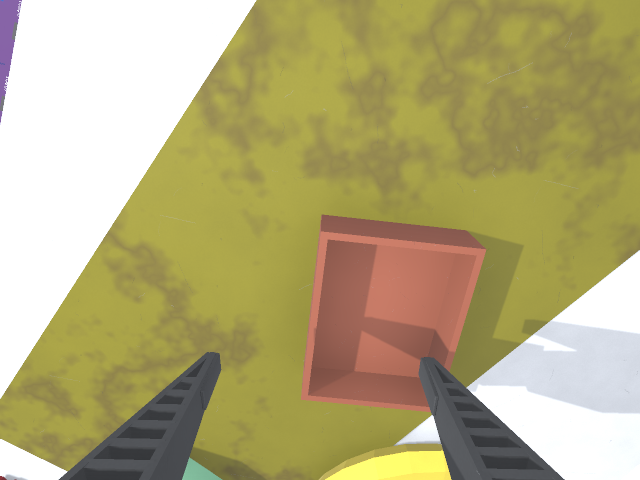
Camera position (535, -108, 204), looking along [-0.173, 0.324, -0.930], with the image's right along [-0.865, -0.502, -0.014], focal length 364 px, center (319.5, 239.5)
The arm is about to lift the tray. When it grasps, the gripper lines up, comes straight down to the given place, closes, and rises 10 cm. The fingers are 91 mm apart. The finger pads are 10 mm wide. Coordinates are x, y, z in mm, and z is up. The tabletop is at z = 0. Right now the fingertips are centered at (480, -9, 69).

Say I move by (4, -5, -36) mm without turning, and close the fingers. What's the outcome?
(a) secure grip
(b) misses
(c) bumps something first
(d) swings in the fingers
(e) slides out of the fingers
b
